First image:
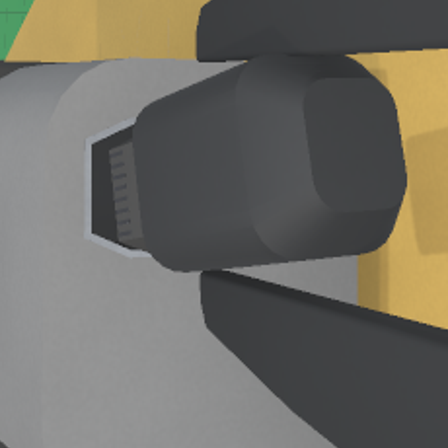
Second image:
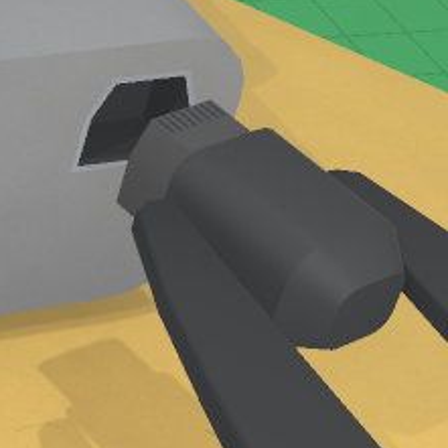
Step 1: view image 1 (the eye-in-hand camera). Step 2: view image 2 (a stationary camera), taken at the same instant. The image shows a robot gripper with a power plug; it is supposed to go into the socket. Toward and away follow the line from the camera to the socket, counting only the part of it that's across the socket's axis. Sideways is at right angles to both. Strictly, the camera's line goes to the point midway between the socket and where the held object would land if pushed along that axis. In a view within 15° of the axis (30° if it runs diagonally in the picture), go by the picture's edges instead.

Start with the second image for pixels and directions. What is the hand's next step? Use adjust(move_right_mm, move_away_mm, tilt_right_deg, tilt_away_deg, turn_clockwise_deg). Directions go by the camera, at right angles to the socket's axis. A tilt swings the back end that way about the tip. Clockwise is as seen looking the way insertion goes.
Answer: adjust(-0.7, 0.8, -8, -8, 2)
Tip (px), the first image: (163, 192)
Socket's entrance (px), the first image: (141, 187)
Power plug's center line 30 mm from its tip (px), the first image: (302, 157)
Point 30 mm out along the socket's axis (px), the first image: (268, 208)
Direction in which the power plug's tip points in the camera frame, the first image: [-0.36, 0.20, 0.91]
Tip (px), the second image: (168, 147)
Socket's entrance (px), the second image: (138, 120)
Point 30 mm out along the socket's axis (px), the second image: (248, 249)
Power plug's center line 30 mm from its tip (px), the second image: (318, 272)
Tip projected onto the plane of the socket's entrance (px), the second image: (139, 114)
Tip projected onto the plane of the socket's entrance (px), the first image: (134, 188)
